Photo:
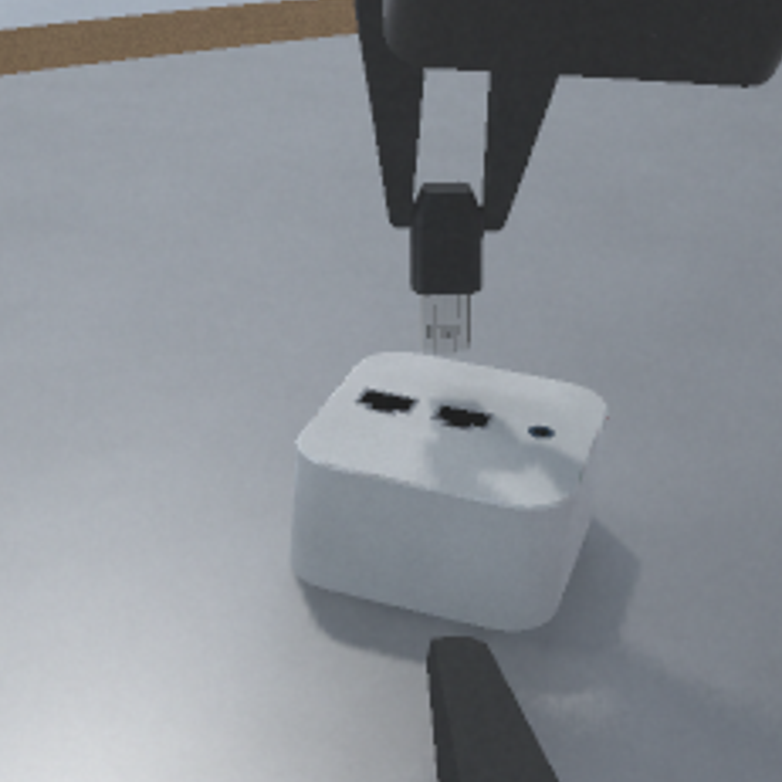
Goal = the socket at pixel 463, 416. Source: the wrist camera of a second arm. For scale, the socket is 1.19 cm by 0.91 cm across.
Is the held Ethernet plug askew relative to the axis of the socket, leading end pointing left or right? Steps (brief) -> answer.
Leading end at (443, 345)
30 mm back along its center line: (446, 225)
If it were straight, that would be at (454, 226)
The difference has a component of 8.4 px left
At about 4.32 px/mm, that's 8.4 / 4.32 = 1.9 mm
Its upper end leans asin(1.9 / 30) = 4° that way, so its leading end points right
So: right

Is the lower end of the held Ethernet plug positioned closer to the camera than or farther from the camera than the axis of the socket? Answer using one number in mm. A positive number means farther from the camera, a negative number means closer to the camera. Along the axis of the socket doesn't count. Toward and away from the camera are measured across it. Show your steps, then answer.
Leading end at (443, 345), socket at (463, 416)
Gap along the axis ≈ 11.9 mm
Pushed straight in, it lands at (439, 390)
Its miss has a component of 23.6 px farther from the camera
Scale that way ≈ 1.86 px/mm
Offset = 23.6 / 1.86 = 12.7 mm
So: 12.7
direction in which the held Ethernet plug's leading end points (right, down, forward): [0.05, 0.93, 0.35]
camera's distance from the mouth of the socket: 34.8 cm
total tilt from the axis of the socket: 4 deg
